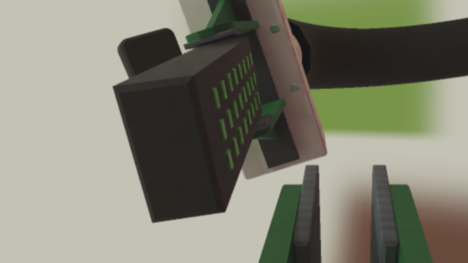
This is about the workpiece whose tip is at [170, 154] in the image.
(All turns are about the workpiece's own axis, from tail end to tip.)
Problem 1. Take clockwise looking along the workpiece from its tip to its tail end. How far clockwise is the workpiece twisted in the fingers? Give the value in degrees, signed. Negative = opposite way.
9.4
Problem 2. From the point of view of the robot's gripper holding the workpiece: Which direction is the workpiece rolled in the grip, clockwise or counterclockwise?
counterclockwise
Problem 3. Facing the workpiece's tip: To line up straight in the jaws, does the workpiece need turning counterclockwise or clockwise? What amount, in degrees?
counterclockwise, 9.4°
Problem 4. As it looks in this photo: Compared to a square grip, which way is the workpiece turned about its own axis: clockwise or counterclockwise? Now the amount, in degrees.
clockwise, 9.4°
